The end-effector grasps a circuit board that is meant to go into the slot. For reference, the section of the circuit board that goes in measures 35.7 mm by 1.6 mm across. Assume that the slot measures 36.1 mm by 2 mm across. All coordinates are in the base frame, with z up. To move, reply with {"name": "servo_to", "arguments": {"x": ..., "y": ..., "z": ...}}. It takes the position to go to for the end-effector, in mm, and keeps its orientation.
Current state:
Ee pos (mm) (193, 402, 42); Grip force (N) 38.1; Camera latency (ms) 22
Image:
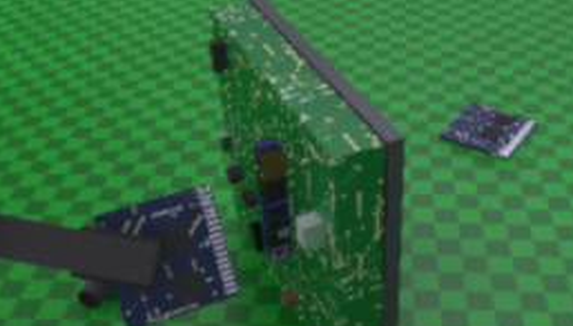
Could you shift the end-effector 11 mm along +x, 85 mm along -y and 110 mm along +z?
{"name": "servo_to", "arguments": {"x": 204, "y": 317, "z": 152}}
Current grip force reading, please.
38.1 N
